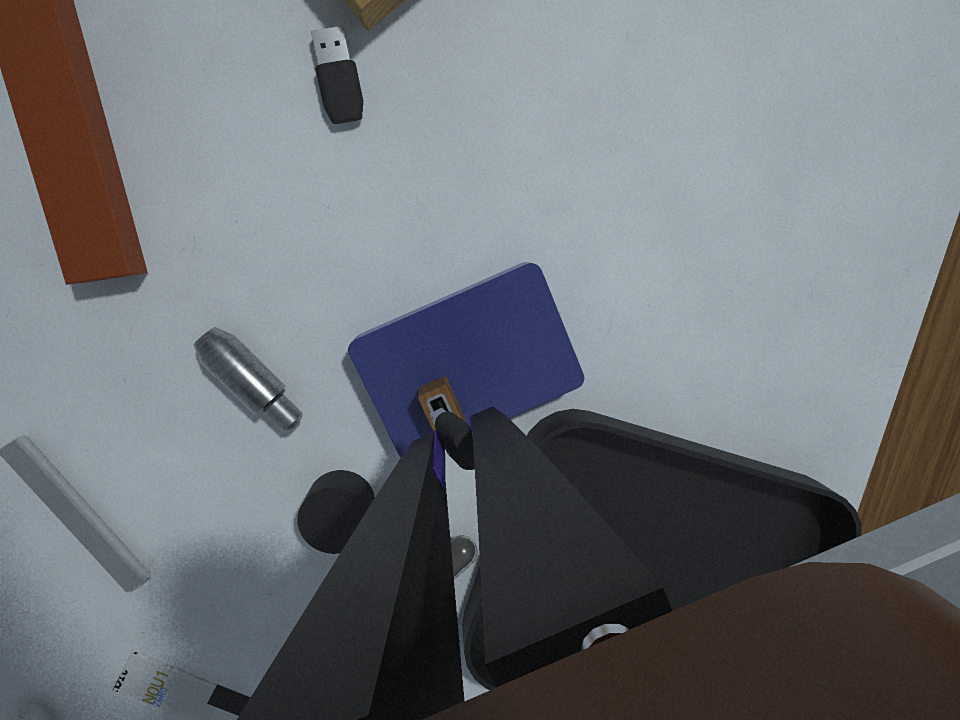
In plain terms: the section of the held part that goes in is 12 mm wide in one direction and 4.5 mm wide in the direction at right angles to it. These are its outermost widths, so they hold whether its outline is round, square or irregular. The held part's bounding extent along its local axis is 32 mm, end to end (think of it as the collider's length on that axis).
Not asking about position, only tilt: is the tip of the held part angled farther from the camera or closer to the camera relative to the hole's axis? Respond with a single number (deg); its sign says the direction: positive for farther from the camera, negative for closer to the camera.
6
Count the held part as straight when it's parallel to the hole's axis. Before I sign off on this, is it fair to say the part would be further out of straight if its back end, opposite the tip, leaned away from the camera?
No
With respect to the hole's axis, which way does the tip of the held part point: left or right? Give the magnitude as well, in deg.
13 degrees left
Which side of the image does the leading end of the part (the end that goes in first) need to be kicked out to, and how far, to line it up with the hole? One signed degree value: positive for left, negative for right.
-13°
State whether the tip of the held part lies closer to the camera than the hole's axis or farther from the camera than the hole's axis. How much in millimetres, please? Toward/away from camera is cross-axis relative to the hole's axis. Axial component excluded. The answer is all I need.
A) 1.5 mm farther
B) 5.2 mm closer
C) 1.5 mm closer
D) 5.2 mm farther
B
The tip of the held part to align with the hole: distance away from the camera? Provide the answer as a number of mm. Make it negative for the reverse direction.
5.2
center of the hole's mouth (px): (442, 413)
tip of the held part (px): (443, 426)
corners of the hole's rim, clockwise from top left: (429, 401), (441, 396), (455, 425), (442, 430)
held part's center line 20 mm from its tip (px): (458, 440)
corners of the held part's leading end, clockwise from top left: (429, 413), (441, 407), (456, 439), (444, 446)
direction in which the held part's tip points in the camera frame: [-0.29, -0.09, 0.95]
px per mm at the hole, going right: 2.6
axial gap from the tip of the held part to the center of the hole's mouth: 32.7 mm
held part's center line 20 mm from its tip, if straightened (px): (443, 448)
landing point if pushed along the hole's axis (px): (442, 400)
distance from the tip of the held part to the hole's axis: 5.2 mm
